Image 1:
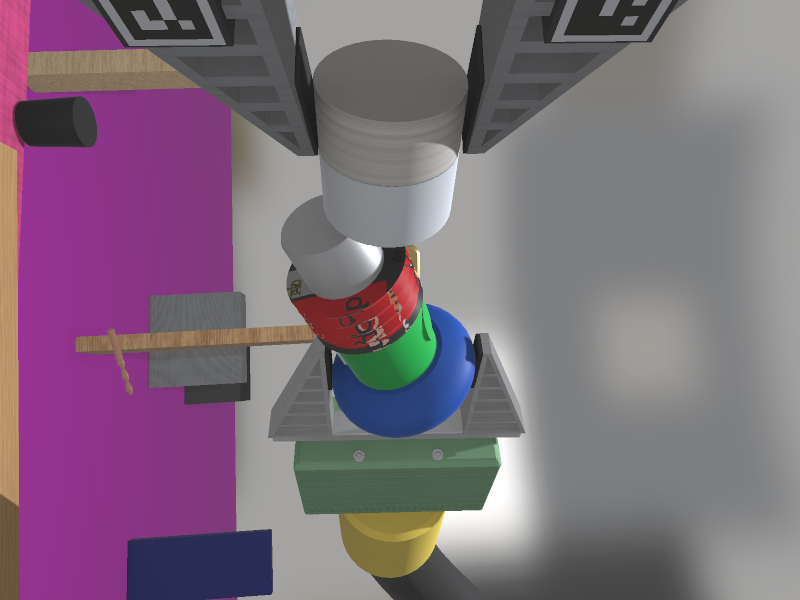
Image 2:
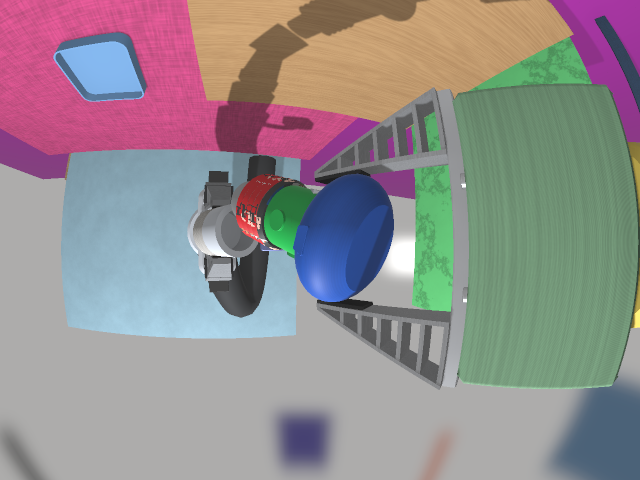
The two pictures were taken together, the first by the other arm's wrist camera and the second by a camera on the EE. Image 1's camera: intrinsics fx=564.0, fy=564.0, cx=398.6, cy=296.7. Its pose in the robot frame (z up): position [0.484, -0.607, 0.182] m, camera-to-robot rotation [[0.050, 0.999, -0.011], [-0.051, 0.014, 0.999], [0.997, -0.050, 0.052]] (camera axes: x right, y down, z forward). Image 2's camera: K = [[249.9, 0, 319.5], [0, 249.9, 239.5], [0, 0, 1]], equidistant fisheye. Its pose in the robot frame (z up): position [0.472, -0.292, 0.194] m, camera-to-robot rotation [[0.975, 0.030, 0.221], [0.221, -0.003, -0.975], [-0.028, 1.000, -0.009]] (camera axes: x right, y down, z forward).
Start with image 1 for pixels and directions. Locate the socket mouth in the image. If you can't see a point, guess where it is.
(387, 201)
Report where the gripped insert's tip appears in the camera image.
(320, 222)
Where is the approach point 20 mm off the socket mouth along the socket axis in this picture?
(385, 252)
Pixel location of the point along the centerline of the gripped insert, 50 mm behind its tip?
(378, 324)
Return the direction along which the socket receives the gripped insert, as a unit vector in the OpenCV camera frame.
[0.04, -0.63, -0.78]
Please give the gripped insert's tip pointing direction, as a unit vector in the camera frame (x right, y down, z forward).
[-0.29, -0.60, -0.75]
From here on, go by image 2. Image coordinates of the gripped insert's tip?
(247, 200)
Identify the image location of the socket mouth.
(239, 230)
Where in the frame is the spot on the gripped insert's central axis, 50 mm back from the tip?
(302, 221)
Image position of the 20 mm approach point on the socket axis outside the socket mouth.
(257, 228)
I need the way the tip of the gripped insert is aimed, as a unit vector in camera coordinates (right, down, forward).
[-0.74, -0.32, 0.59]
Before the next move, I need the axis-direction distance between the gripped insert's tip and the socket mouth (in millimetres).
5.7 mm
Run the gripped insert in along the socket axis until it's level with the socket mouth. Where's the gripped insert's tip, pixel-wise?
(242, 201)
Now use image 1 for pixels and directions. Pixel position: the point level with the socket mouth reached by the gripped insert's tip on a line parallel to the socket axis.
(318, 207)
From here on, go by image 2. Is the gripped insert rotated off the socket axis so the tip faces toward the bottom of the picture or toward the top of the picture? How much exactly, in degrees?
Up, 19°
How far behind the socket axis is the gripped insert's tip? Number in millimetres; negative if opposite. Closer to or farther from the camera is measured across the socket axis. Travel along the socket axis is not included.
5.9
